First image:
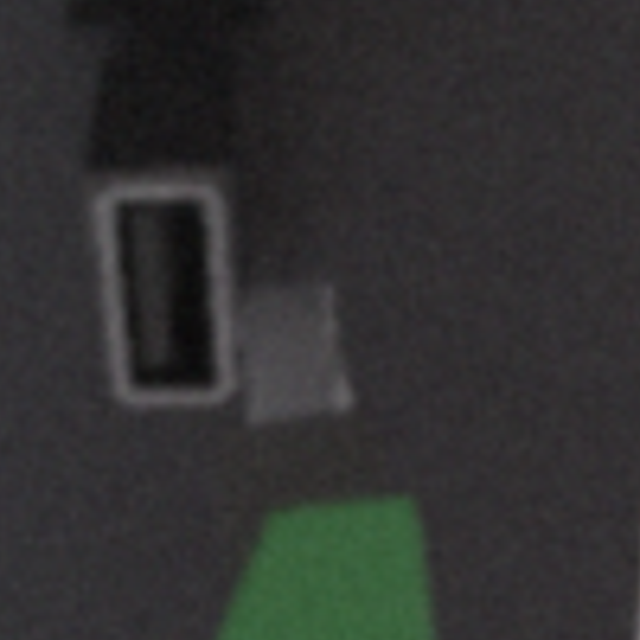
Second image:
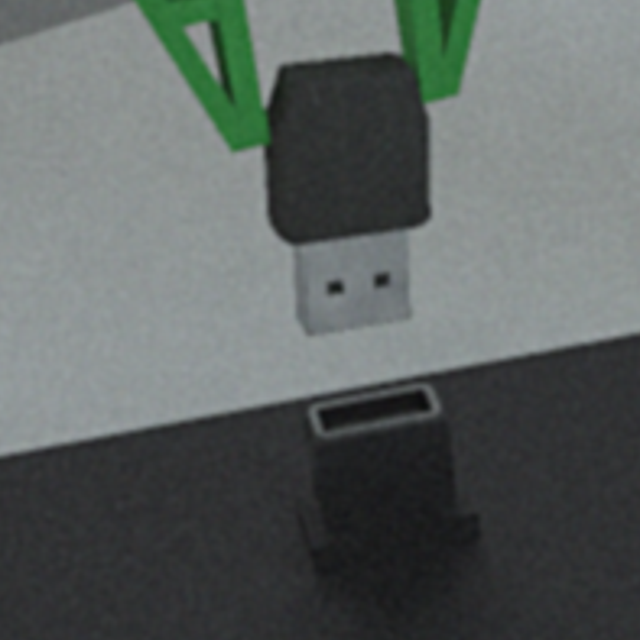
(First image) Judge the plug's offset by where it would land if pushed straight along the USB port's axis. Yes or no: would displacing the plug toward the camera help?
No
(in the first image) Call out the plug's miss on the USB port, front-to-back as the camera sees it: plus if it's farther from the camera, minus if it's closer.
-0.7 mm
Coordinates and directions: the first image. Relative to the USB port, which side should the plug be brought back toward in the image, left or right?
Left
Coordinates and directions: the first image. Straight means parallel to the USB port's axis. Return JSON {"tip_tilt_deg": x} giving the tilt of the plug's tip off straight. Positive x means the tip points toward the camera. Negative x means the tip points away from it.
{"tip_tilt_deg": 4.6}
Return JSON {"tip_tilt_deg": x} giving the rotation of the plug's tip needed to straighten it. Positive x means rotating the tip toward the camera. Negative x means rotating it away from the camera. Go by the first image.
{"tip_tilt_deg": -4.6}
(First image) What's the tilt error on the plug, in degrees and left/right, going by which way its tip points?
4.3° left
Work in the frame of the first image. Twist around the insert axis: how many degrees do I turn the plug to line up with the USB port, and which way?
6.6°, clockwise
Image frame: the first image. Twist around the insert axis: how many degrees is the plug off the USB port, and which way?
6.6°, counterclockwise
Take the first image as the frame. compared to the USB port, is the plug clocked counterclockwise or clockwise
counterclockwise
